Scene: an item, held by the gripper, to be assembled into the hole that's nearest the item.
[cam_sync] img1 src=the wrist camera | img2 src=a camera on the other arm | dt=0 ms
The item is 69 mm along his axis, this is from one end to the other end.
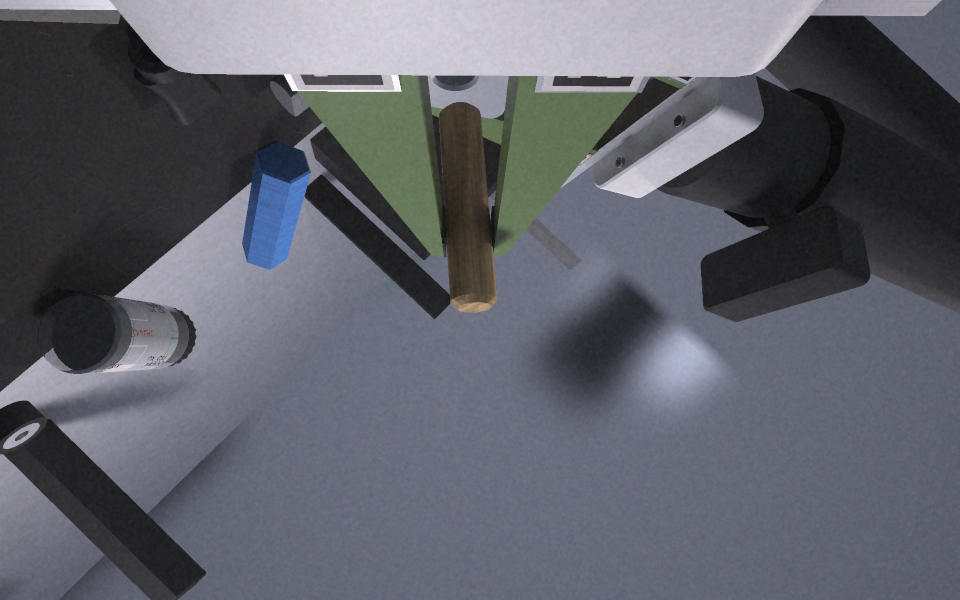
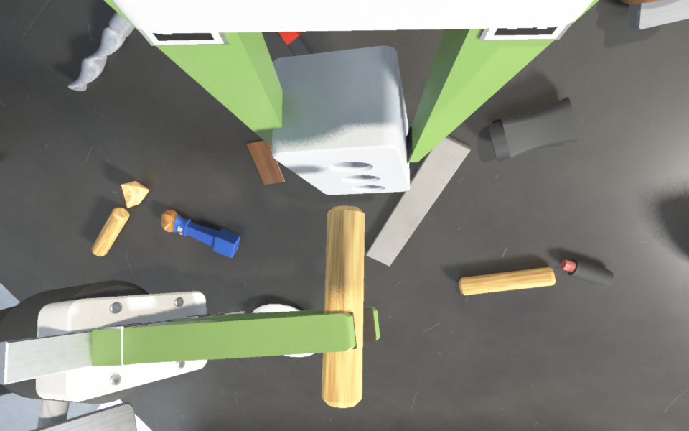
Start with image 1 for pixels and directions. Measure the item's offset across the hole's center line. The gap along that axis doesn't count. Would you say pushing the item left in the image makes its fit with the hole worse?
No
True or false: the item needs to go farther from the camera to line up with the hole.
True
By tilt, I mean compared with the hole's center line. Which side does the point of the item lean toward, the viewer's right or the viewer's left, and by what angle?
The viewer's left, 4°
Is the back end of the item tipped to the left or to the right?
right
